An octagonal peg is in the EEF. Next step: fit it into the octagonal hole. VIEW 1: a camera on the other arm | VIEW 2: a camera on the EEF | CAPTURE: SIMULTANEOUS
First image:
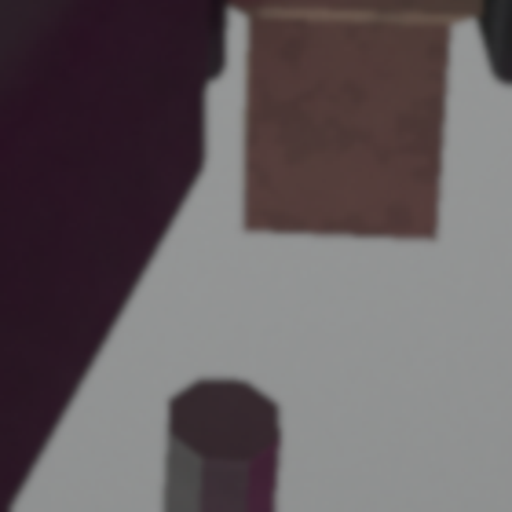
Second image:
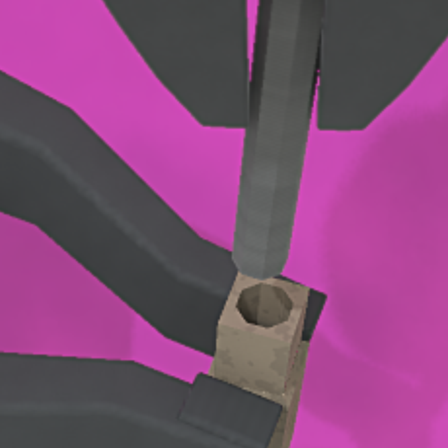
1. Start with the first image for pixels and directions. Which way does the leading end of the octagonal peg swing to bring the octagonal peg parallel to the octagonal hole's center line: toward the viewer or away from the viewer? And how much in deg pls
1 deg away
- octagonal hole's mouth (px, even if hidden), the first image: (335, 180)
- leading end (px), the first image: (224, 418)
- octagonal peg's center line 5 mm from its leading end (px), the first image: (220, 476)
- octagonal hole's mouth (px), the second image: (264, 305)
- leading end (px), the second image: (260, 258)
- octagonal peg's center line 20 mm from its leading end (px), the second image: (272, 163)
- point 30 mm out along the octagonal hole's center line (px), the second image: (281, 173)
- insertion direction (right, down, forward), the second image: [-0.12, 0.68, 0.73]
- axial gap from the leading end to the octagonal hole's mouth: 18.9 mm
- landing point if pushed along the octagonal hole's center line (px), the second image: (251, 336)
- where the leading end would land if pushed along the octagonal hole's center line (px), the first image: (231, 178)
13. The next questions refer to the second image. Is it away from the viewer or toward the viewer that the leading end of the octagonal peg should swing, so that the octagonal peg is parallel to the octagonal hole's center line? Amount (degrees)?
2 deg toward
